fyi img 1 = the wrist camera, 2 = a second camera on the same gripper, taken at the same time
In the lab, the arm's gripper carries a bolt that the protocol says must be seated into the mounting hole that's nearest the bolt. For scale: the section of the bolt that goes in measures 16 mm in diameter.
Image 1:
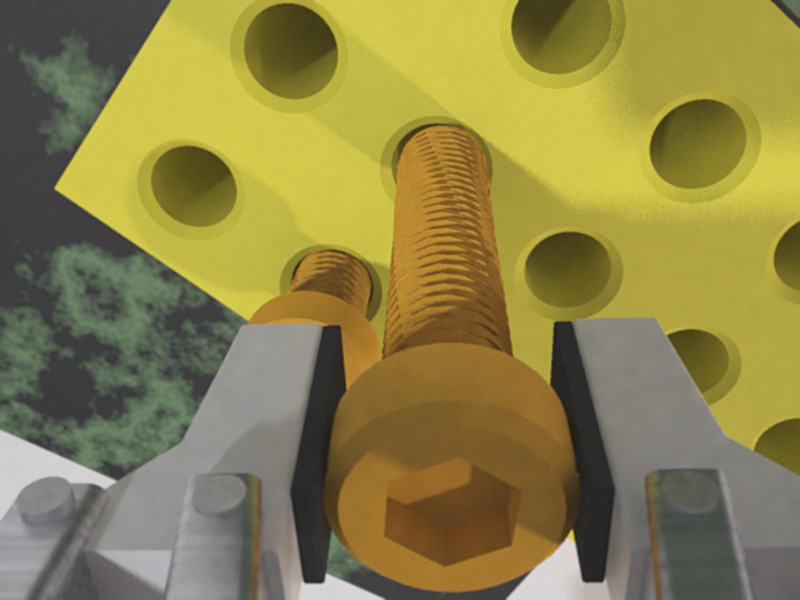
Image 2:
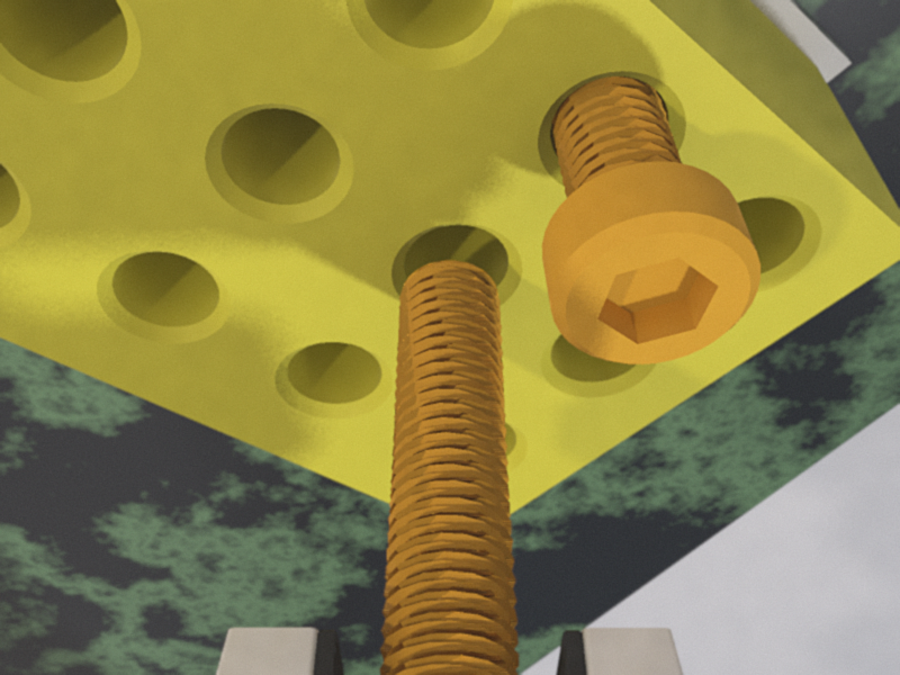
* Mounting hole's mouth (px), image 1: [436, 170]
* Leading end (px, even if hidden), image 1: [442, 165]
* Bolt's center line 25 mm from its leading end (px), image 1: [443, 227]
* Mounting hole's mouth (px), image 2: [457, 273]
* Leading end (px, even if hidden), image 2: [449, 295]
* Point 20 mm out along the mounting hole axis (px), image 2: [464, 367]
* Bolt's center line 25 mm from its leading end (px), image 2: [449, 415]
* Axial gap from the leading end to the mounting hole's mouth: 2.9 mm
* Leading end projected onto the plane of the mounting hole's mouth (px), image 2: [449, 283]
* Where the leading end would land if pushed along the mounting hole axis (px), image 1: [442, 160]
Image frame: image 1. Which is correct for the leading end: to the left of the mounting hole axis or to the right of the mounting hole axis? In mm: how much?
Right, 1.0 mm
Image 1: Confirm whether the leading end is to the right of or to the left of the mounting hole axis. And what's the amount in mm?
Right, 1.0 mm
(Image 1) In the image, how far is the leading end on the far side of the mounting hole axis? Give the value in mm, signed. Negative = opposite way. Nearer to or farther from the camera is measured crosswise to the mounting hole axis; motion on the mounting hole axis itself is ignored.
-2.2
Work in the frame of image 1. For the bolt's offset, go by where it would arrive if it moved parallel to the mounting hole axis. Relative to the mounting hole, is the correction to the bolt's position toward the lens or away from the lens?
Away from the lens
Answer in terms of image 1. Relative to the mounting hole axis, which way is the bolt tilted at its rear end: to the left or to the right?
Right
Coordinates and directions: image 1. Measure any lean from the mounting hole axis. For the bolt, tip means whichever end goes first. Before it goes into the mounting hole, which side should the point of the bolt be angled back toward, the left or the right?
It should be angled back toward the right.
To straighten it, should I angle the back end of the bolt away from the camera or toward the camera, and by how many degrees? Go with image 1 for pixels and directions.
Toward the camera, 2 degrees
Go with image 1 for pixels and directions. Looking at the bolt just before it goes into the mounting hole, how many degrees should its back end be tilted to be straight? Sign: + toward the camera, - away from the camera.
+2°
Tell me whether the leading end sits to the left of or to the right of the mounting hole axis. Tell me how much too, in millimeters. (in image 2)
Left, 1.4 mm
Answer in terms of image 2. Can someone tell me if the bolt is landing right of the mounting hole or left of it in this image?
It's landing left of it.
